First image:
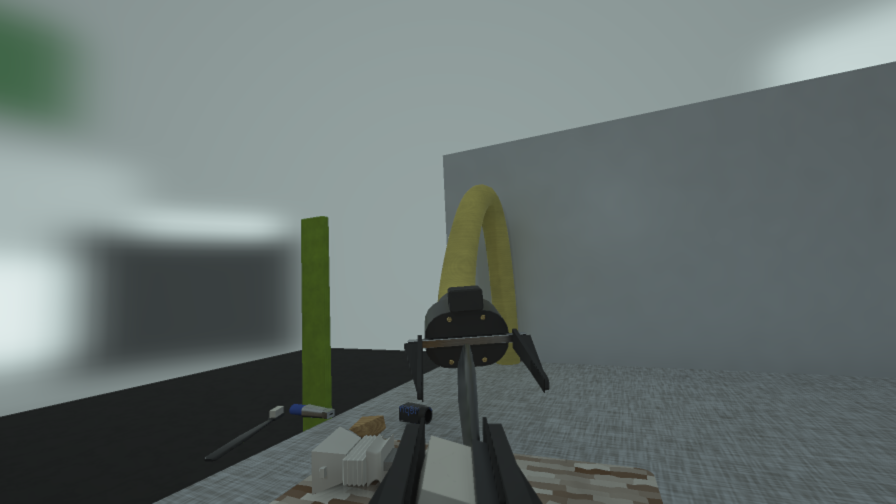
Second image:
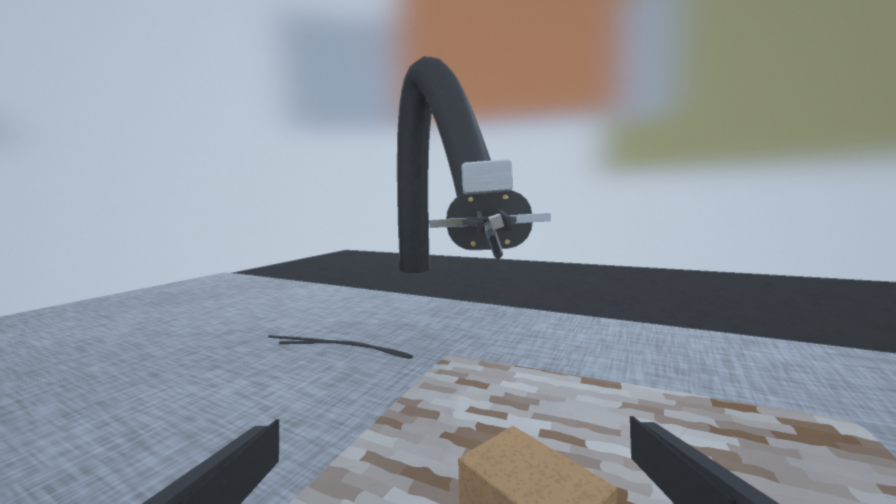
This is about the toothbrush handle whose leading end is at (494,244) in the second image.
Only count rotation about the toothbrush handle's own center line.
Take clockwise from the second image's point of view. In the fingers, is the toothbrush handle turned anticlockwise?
yes
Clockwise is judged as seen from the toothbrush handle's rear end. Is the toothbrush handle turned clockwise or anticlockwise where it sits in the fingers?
clockwise
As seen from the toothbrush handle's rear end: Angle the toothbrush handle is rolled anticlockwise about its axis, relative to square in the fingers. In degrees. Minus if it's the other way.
-16
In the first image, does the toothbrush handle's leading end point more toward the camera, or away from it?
away
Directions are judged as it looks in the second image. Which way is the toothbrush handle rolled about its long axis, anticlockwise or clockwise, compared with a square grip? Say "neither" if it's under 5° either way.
anticlockwise
